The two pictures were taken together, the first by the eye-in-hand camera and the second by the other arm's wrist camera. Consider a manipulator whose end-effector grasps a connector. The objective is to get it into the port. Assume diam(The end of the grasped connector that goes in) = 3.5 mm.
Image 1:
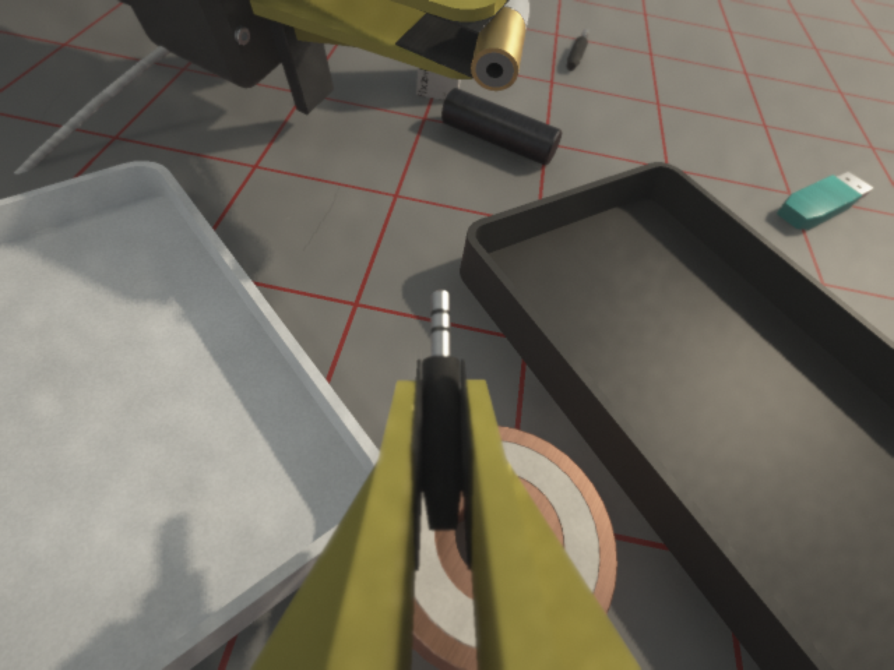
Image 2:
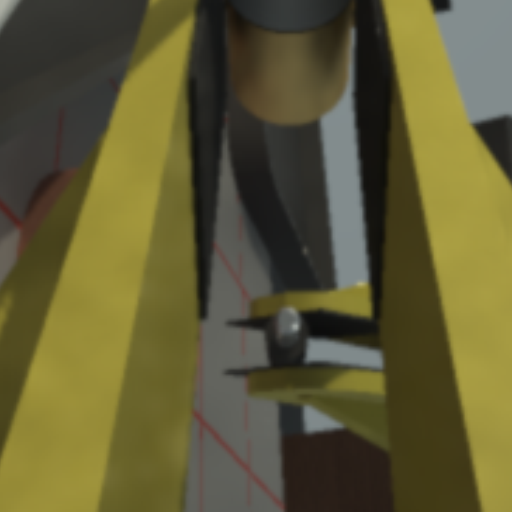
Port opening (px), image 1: (494, 70)
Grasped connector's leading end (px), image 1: (440, 293)
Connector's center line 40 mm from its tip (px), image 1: (442, 518)
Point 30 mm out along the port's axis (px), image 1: (475, 165)
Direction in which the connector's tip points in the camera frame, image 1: [-0.02, -0.91, 0.42]
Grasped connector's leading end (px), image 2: (286, 320)
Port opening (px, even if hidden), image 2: (289, 71)
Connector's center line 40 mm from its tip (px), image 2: (286, 355)
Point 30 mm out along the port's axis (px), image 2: (289, 208)
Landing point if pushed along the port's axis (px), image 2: (285, 86)
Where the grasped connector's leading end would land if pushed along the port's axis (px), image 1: (487, 71)

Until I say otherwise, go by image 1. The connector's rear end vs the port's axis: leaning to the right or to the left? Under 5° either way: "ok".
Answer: Right

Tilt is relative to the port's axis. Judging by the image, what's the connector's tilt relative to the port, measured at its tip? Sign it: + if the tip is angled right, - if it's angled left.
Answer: -11°
